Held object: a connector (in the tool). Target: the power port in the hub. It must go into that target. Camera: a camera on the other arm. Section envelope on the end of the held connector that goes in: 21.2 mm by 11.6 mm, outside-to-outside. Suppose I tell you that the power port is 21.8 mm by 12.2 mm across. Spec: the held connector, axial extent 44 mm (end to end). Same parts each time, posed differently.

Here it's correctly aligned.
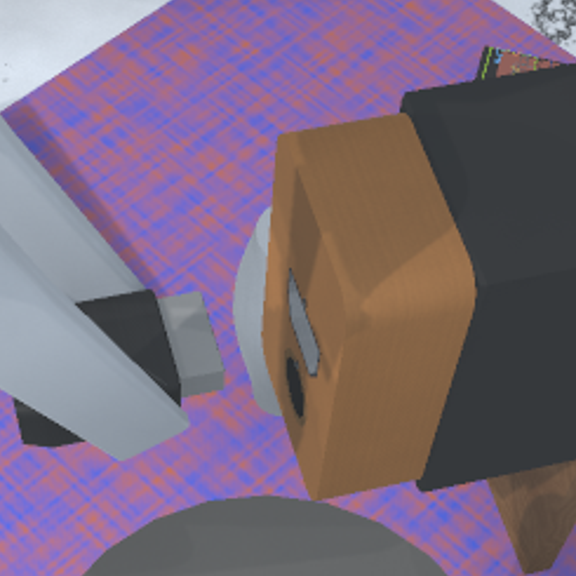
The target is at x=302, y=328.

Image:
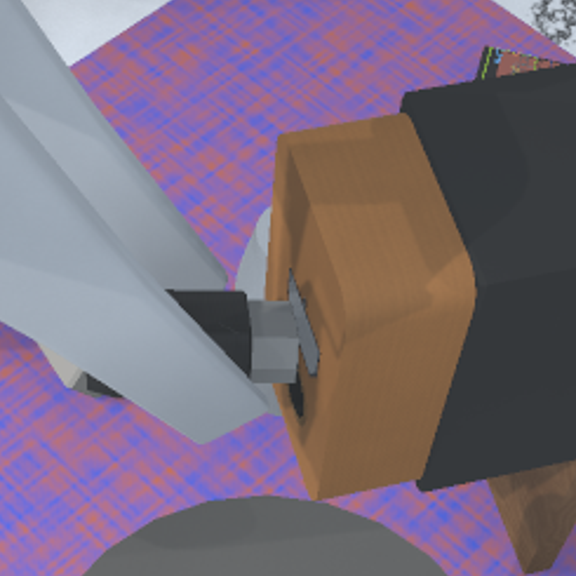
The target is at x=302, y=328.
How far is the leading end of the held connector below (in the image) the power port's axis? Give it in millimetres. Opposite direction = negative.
2.9
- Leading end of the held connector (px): x=293, y=344
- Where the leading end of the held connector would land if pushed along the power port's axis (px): x=307, y=341

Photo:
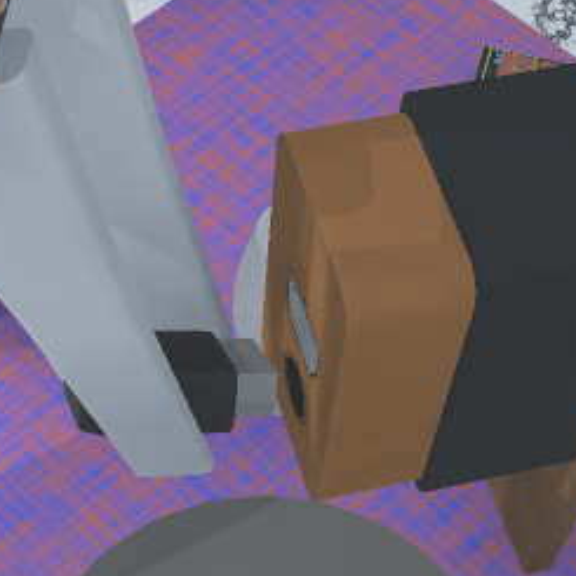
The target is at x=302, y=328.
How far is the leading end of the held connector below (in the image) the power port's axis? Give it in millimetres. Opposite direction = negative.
9.2
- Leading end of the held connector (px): x=263, y=379
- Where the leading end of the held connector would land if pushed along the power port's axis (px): x=295, y=372

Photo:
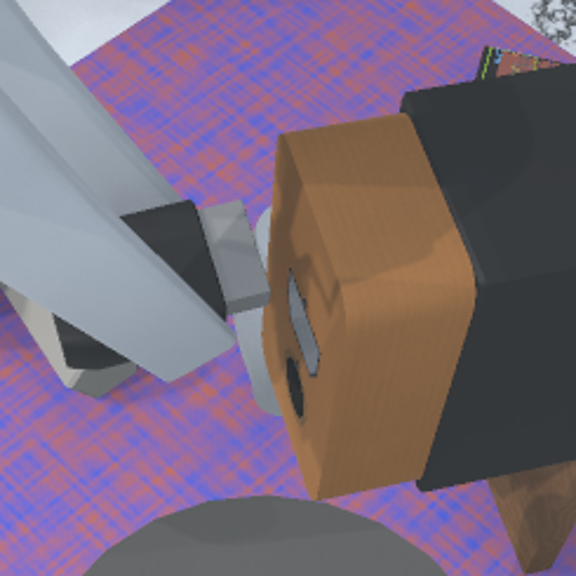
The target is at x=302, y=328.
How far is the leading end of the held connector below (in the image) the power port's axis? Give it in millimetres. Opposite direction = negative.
-16.4
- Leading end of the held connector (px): x=254, y=257
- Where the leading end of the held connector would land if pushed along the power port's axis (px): x=293, y=250

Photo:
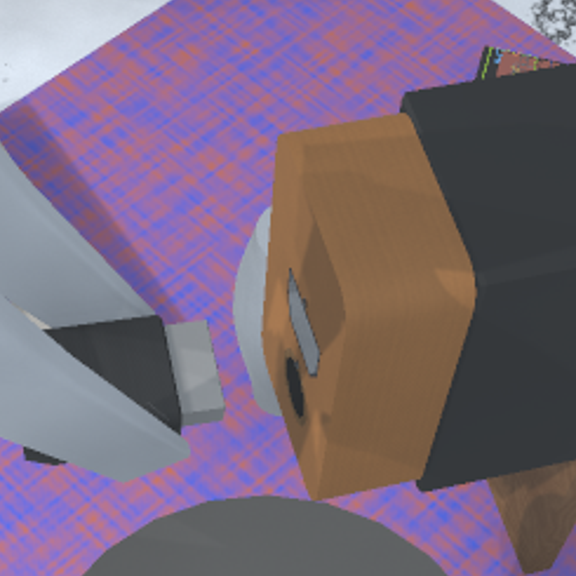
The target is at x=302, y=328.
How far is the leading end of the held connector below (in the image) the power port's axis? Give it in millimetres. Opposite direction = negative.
6.1
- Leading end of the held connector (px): x=214, y=375
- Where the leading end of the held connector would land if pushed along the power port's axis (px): x=300, y=358

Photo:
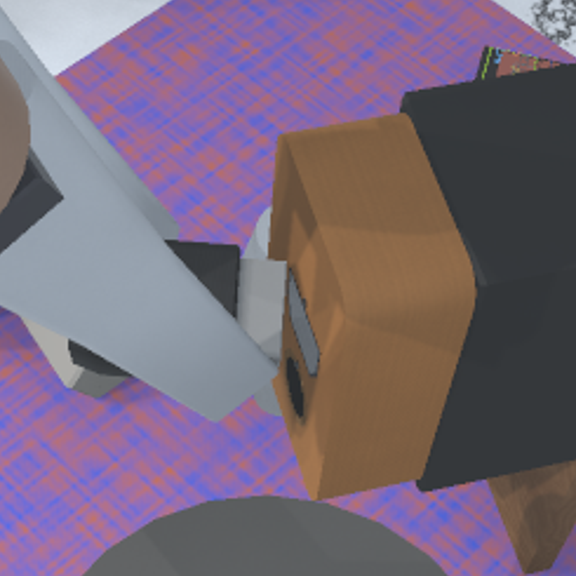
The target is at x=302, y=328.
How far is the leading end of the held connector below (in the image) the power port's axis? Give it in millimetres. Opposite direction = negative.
-2.7
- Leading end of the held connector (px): x=282, y=319
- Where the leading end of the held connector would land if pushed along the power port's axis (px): x=305, y=315

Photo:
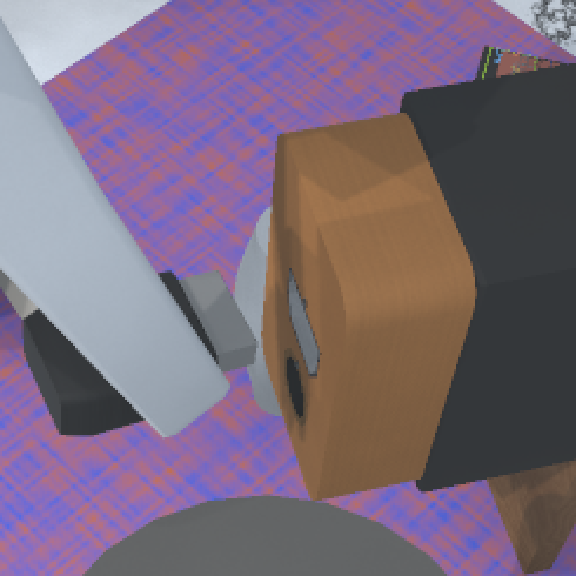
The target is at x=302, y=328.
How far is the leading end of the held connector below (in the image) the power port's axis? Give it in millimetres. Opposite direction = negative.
-3.8
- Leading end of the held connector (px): x=235, y=323
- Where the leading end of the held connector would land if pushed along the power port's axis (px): x=297, y=311

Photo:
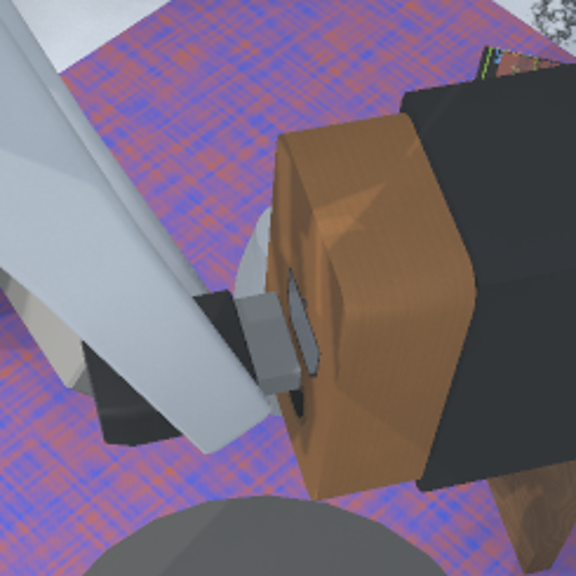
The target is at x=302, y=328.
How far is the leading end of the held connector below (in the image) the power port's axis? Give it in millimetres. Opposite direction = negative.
2.9
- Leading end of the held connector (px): x=287, y=345
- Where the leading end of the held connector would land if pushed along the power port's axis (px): x=300, y=342
